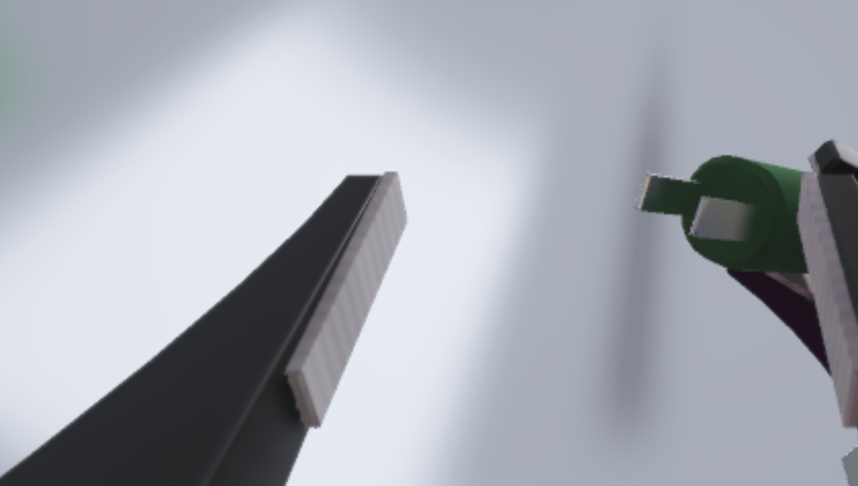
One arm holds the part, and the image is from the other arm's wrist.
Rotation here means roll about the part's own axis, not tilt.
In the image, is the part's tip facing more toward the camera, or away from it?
toward
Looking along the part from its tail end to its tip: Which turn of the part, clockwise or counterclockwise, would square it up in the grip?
counterclockwise
